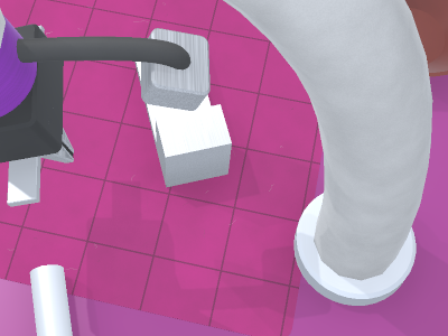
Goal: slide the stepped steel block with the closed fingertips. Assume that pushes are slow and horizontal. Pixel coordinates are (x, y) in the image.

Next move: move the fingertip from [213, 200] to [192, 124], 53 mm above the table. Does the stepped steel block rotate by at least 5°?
No.
